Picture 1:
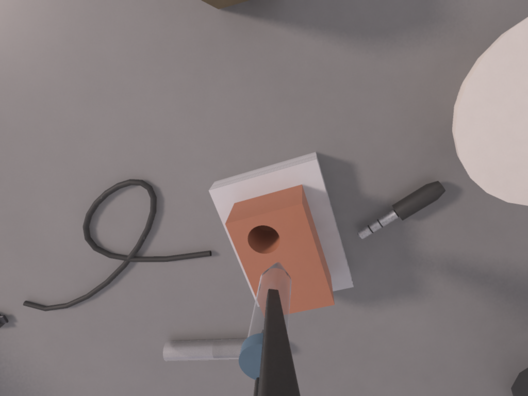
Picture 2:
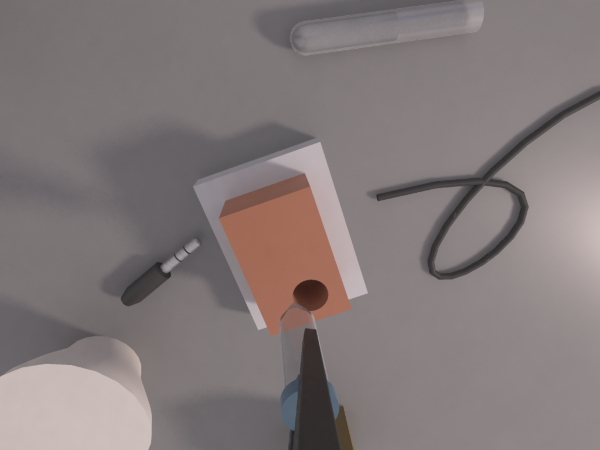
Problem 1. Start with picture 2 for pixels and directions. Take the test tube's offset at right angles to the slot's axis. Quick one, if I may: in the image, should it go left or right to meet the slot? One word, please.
right
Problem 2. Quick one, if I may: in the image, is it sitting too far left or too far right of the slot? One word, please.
left
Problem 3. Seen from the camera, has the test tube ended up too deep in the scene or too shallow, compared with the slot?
Too shallow
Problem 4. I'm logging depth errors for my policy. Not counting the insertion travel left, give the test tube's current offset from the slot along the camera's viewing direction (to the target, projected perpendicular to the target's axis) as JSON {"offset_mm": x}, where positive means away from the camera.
{"offset_mm": -6}
